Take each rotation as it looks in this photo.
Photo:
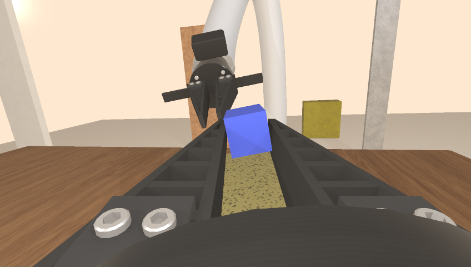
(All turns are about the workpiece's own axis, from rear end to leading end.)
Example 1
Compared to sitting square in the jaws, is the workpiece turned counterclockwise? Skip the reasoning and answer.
Yes

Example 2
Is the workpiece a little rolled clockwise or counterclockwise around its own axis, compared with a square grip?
Counterclockwise

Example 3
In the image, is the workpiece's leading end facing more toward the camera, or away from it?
Away
